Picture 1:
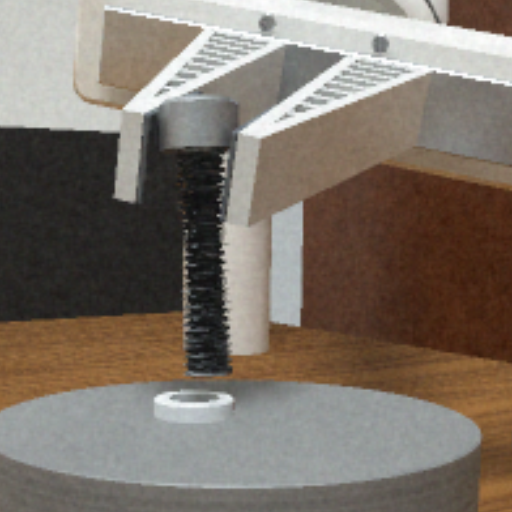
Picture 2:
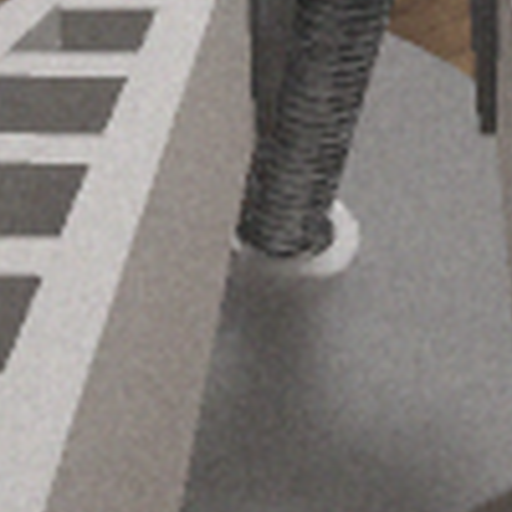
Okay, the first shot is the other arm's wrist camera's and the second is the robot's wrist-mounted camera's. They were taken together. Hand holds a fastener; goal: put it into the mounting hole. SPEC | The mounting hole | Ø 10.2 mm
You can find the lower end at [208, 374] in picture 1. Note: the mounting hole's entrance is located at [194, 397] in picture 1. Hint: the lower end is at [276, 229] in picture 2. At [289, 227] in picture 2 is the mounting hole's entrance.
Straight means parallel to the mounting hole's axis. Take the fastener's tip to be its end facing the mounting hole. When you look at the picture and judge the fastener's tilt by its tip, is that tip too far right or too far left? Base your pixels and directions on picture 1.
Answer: The tip is too far right.

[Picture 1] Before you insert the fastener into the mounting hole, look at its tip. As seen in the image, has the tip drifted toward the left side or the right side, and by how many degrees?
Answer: The right side, 2.4 degrees

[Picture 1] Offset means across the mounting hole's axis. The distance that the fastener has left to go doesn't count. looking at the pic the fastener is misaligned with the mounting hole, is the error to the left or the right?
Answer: to the right

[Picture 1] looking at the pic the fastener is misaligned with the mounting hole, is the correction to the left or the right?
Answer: to the left

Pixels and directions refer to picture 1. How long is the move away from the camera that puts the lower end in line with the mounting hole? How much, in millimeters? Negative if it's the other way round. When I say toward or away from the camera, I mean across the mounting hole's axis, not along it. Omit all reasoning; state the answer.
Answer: -4.3

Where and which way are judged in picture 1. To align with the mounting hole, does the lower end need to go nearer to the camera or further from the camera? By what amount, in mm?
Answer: 4.3 mm nearer

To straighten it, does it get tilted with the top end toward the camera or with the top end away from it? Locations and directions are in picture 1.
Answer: Top toward

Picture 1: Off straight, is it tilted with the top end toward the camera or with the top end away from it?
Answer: Top away
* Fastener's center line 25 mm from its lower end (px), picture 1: [203, 246]
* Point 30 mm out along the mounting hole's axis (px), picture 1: [194, 241]
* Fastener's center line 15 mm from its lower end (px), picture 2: [305, 123]
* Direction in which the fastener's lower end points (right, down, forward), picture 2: [-0.25, 0.81, 0.53]
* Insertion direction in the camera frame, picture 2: [-0.19, 0.84, 0.50]
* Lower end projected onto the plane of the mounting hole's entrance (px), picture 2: [271, 255]
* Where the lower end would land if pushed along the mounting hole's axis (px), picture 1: [208, 393]
